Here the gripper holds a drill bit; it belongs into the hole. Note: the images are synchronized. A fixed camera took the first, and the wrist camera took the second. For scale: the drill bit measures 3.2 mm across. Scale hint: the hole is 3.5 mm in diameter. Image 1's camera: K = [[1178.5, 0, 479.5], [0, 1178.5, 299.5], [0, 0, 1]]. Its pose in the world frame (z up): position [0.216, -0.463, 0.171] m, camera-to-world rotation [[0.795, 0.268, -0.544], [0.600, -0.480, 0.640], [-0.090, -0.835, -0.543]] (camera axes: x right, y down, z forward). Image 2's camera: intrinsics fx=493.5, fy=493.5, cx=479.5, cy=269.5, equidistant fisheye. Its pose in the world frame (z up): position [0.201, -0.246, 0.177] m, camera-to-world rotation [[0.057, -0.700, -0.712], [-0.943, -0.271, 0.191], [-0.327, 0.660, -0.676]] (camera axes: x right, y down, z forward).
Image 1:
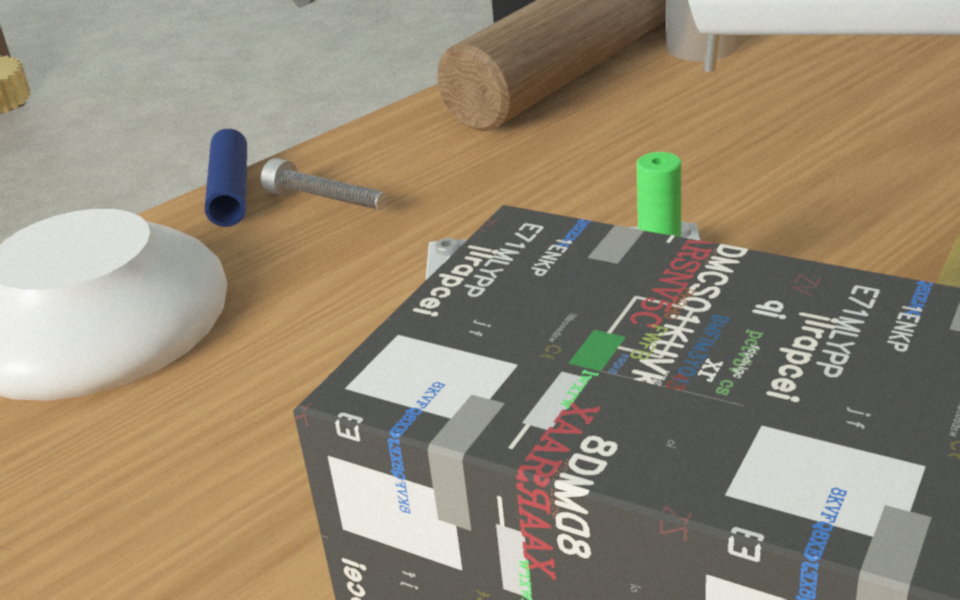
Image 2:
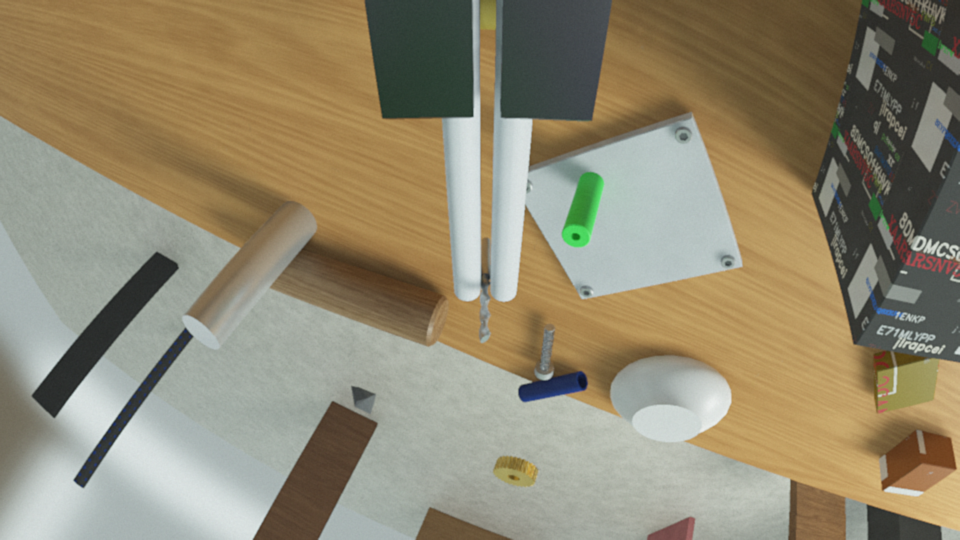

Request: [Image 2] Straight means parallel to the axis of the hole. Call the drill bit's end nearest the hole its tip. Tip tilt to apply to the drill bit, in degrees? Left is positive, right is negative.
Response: -14°
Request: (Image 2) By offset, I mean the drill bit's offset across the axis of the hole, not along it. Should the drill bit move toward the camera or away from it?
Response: toward
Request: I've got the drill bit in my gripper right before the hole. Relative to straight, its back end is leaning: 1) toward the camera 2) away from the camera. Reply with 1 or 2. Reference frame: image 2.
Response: 1
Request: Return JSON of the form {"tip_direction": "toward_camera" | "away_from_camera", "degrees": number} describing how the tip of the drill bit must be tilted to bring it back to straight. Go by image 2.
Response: {"tip_direction": "toward_camera", "degrees": 16}
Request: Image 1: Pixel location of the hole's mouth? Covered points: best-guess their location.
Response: (659, 161)
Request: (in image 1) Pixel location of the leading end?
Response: (709, 68)
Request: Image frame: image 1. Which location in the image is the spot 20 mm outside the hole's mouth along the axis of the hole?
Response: (658, 82)
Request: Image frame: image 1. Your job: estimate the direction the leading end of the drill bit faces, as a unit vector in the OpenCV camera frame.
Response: [0.08, 0.57, 0.81]
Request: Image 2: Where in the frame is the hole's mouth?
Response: (575, 236)
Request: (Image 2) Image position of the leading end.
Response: (485, 240)
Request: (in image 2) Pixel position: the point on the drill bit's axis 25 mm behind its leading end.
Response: (485, 280)
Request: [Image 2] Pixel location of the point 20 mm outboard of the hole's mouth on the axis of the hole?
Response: (564, 274)
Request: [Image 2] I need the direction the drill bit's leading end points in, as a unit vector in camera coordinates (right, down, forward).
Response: [0.02, -0.53, 0.85]
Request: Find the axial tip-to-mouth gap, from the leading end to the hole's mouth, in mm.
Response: 12
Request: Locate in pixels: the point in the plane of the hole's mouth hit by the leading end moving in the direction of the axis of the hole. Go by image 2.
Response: (496, 220)
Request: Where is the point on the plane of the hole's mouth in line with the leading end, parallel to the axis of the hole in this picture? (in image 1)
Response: (708, 112)
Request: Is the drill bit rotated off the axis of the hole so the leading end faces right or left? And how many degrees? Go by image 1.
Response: 3 degrees left
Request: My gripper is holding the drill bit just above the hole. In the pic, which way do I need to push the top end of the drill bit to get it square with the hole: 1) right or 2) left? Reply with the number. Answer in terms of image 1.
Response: 2
